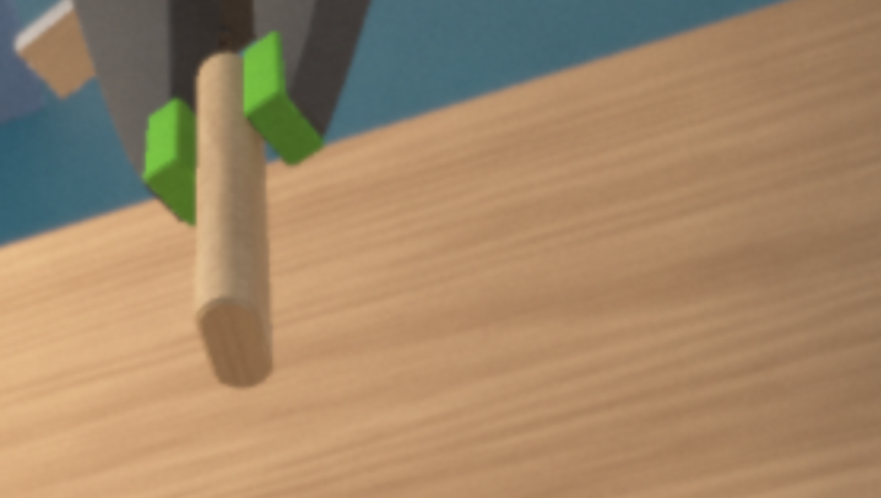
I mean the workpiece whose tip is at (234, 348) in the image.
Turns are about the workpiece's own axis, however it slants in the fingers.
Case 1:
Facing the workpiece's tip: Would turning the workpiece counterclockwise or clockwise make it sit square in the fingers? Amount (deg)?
23° counterclockwise
